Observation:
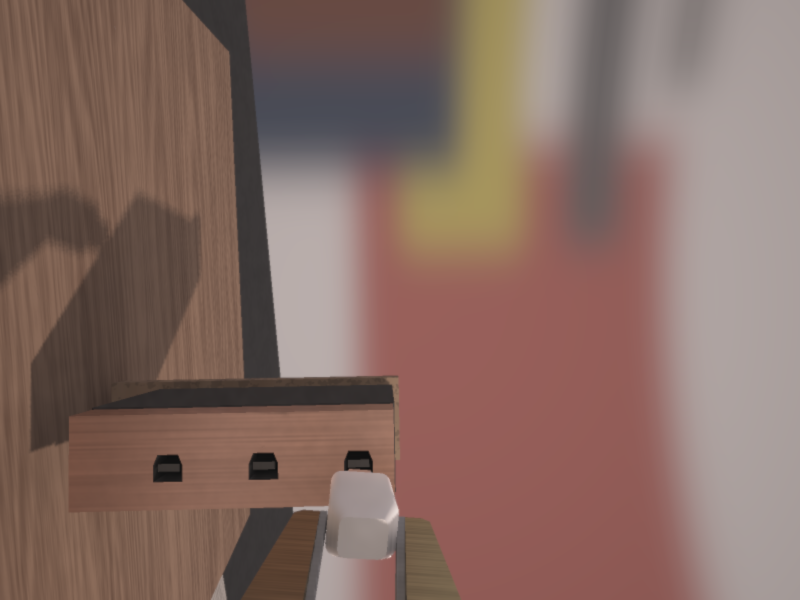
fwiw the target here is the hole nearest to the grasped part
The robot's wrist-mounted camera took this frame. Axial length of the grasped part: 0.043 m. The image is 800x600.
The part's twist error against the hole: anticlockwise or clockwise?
The twist error is clockwise.

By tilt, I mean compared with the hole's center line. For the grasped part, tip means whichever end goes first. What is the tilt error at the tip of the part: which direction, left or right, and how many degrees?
Left, 3.6°

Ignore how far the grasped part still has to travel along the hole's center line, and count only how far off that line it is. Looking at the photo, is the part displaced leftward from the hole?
No
